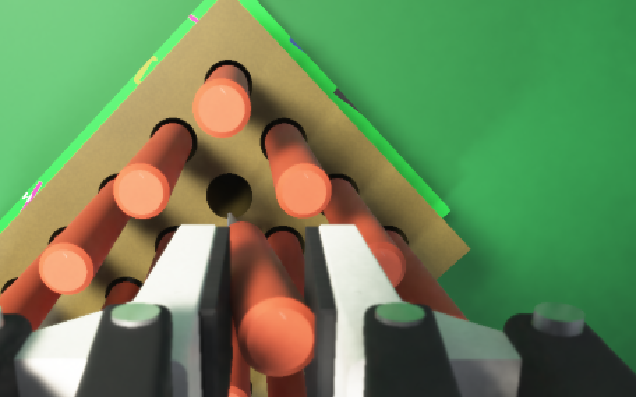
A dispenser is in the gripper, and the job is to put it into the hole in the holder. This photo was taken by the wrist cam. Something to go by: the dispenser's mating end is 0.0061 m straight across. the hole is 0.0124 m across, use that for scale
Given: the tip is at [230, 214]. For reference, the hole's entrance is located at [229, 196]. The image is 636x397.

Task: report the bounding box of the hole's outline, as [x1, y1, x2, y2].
[206, 173, 252, 218]
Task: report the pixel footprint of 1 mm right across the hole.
3.8
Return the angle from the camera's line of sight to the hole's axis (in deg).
12
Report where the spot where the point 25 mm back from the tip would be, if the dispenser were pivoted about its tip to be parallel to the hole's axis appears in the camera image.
[228, 239]
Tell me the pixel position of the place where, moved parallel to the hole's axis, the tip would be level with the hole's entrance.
[230, 213]
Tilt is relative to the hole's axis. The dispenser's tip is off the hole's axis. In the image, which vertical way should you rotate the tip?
Up
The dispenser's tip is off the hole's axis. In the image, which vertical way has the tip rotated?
Down
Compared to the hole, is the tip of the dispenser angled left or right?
Left.
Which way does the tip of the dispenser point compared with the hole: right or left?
Left
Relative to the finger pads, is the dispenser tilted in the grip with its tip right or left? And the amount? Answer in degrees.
6 degrees left
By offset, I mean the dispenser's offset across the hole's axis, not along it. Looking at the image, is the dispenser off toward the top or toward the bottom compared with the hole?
It's off toward the bottom of the image.
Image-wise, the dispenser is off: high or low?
Low
